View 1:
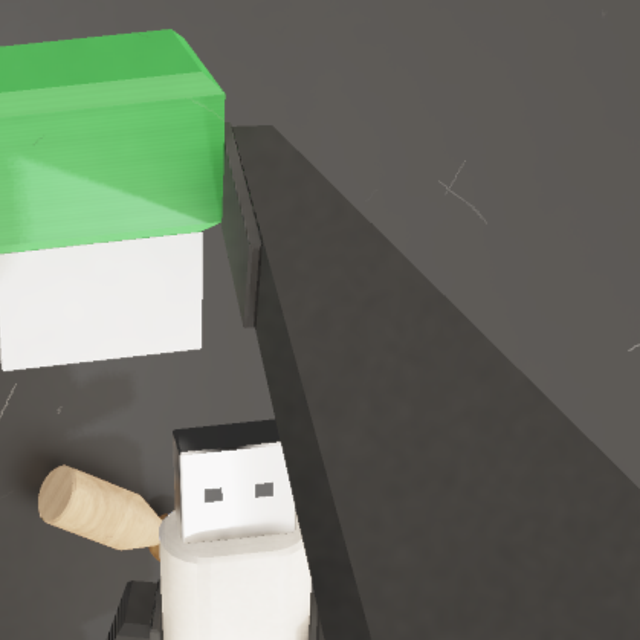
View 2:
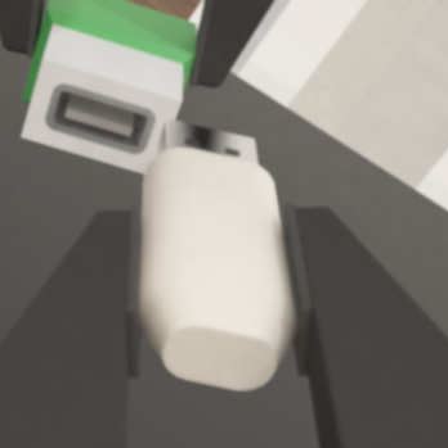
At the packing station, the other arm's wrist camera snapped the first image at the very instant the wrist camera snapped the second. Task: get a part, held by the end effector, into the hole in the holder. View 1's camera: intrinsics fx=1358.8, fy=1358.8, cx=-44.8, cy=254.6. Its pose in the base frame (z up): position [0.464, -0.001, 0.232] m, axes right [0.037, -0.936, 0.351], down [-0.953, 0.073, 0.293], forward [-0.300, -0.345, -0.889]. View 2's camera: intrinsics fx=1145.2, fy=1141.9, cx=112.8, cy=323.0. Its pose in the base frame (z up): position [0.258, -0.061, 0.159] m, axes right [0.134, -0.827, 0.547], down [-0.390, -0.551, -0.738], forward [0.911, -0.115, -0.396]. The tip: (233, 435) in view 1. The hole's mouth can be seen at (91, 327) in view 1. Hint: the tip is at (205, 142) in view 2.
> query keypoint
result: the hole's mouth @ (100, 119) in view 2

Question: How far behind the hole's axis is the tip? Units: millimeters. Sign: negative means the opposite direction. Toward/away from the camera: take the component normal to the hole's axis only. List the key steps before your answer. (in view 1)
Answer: View 1: tip at (233, 435), hole at (91, 327)
View 2: tip at (205, 142), hole at (100, 119)
Let g be the gap along the axis, d the offset away from view 1's camera, and s the offset to the right in view 1
s ≈ 14.4 mm
In view 1 it looks 11.4 mm out along the axis: 0.85 g - 0.52 d + 0.03 s = 11.4
In view 2 it looks 0.6 mm out along the axis: 0.43 g + 0.9 d - 0.08 s = 0.6
Solving: g = 10.9 mm, d = -3.3 mm
=> -3.3
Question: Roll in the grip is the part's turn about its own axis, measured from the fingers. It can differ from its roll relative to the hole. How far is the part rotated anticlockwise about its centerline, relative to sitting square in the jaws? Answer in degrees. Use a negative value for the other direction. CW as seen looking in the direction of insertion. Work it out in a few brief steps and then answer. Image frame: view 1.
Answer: Across its tip, its midline runs from (175, 441) to (291, 428)
Square in the fingers, that would run from (175, 431) to (293, 438)
So it's rolled about 16° clockwise
=> -16
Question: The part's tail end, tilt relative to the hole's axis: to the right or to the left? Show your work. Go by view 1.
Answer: Tip at (233, 435)
20 mm back along its center line: (235, 583)
If it were straight, that would be at (230, 583)
The difference has a component of 4.9 px to the right
At about 9.28 px/mm, that's 4.9 / 9.28 = 0.5 mm
Its tail end leans asin(0.5 / 20) = 1° that way, so its tip points to the left
=> right
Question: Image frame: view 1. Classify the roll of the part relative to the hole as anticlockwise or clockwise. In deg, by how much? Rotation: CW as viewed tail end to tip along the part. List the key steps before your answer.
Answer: Across its tip, its midline runs from (175, 441) to (291, 428)
Matched to the hole, that would run from (176, 443) to (291, 427)
So it's rolled about 3° anticlockwise
=> 3° anticlockwise
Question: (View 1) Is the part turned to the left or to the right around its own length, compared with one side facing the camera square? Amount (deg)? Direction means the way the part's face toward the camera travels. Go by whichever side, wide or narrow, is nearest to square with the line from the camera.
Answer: 12° right
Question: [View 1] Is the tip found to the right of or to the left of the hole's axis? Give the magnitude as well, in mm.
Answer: 14.4 mm right
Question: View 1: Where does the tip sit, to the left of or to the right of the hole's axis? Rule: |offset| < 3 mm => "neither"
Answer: right
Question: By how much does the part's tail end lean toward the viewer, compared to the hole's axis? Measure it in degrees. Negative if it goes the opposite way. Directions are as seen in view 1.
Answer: 0
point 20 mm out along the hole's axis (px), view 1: (96, 483)
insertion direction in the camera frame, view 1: [-0.08, -0.88, -0.47]
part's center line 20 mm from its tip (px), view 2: (210, 220)
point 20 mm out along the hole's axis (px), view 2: (88, 187)
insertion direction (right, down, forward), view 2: [0.06, -0.57, 0.82]
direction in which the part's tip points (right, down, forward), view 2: [0.04, -0.58, 0.81]
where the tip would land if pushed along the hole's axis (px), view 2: (205, 108)
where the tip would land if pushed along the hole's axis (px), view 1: (235, 344)
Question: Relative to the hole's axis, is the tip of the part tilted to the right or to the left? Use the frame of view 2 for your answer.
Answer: left
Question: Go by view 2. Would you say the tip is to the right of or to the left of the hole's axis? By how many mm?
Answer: 14.5 mm right
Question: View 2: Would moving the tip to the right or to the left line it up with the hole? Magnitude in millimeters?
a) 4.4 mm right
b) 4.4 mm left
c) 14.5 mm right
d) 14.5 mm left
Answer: d
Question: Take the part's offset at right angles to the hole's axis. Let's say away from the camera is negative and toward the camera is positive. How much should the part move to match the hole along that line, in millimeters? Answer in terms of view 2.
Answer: -3.0 mm
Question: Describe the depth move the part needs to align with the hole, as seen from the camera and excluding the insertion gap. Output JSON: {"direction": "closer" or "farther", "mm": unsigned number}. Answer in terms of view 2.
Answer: {"direction": "farther", "mm": 3.0}
